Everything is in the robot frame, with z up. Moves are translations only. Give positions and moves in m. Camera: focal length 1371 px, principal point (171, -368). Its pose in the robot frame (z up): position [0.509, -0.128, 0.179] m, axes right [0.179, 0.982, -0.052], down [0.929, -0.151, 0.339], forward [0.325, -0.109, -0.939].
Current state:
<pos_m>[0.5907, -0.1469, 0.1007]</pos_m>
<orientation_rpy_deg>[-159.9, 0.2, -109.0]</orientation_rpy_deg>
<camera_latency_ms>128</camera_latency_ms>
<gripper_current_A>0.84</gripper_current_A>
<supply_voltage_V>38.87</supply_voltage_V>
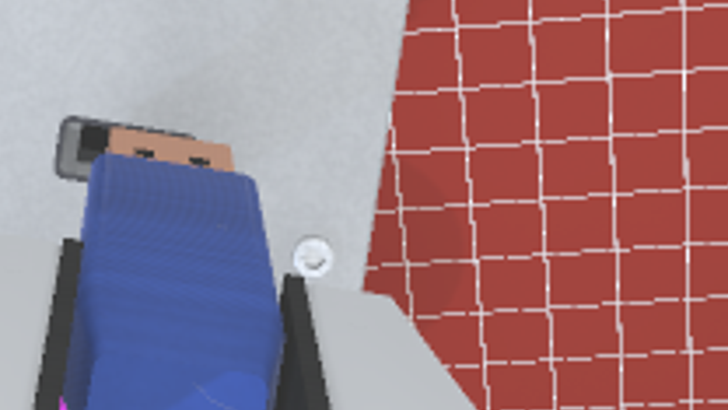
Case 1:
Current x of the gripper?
0.5907
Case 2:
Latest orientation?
[-159.9, 0.2, -109.0]
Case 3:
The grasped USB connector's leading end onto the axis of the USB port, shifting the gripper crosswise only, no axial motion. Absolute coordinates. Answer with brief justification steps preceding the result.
Now at [0.5907, -0.1469, 0.1007]
Move by [-0.0004, -0.0041, 0.0004]
x: 0.5907 - 0.0004 = 0.5903
y: -0.1469 - 0.0041 = -0.1510
z: 0.1007 + 0.0004 = 0.1011
Final answer: [0.5903, -0.1510, 0.1011]
